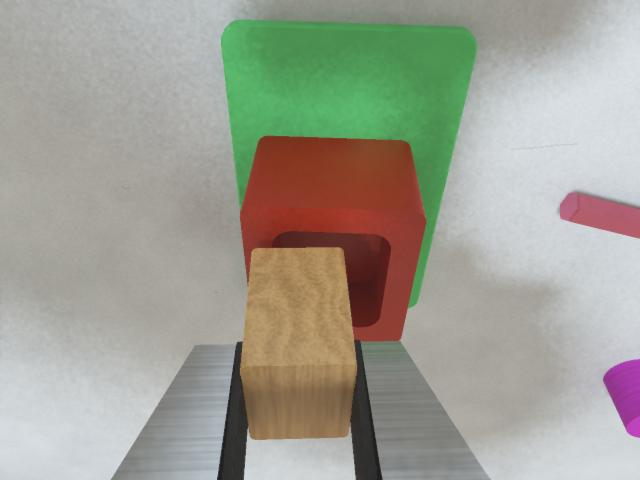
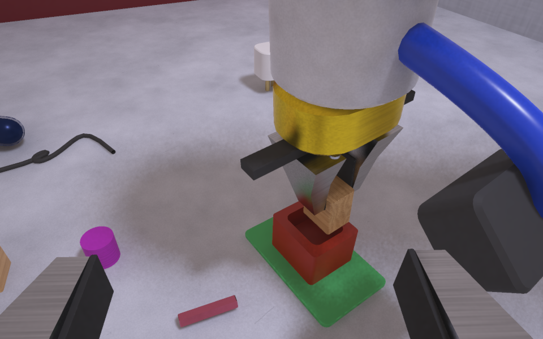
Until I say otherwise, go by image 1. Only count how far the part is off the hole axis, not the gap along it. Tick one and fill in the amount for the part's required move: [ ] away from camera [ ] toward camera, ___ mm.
Away from camera, 2.0 mm

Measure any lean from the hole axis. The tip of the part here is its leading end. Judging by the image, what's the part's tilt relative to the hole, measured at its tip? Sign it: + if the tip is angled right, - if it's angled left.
-4.1°

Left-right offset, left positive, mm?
6.4 mm
